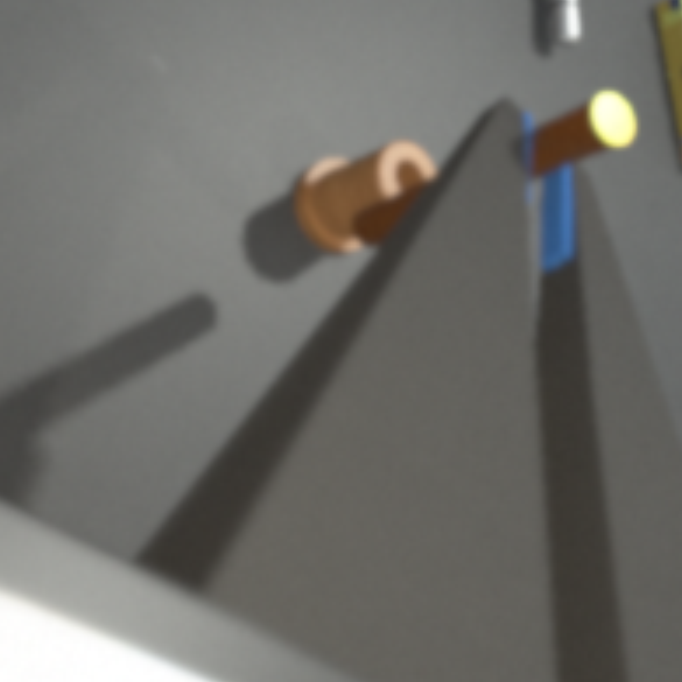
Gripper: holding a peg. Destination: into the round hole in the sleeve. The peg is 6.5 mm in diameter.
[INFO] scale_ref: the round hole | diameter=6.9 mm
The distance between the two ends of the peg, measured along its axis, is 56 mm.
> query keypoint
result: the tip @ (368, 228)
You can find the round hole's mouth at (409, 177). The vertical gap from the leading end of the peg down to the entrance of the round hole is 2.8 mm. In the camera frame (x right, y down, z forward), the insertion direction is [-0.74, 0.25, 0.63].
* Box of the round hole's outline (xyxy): [394, 158, 424, 196]
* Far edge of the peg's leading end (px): (383, 222)
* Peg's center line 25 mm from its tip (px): (461, 186)
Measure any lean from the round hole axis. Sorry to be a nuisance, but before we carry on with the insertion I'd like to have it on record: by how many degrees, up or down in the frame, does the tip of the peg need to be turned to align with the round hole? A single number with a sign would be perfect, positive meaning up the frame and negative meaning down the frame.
+3°
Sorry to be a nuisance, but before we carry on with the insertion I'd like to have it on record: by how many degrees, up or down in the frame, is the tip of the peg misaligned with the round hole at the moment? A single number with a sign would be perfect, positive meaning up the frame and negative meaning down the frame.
-3°
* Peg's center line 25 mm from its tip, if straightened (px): (475, 189)
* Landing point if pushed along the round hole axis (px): (357, 232)
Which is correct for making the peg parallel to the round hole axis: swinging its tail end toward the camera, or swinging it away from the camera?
Away
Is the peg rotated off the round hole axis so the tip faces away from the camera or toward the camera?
Away
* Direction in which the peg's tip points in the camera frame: [-0.66, 0.27, 0.70]
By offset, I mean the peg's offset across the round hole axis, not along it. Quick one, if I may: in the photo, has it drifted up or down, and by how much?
Down, 5.4 mm
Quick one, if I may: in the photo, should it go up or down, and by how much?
Up, 5.4 mm
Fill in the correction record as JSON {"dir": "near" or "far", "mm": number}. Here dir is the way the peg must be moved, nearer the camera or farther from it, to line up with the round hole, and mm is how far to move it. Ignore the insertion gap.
{"dir": "far", "mm": 15.3}
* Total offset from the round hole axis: 16.2 mm
